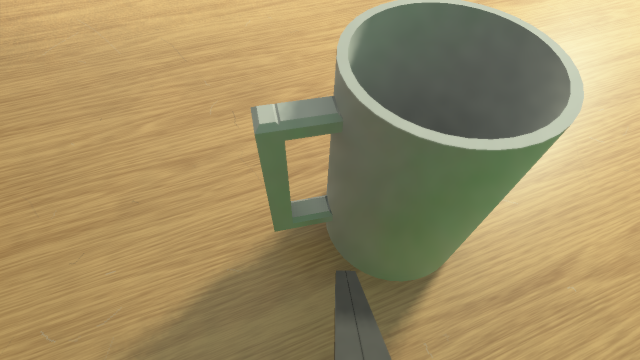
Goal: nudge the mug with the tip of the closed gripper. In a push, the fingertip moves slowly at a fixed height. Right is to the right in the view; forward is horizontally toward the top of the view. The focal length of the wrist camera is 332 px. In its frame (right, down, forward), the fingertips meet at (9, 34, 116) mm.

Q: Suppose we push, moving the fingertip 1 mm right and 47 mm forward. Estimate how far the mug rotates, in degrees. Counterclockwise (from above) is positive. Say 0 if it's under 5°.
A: -19

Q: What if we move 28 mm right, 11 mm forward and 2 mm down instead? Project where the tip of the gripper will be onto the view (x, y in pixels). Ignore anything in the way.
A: (416, 250)
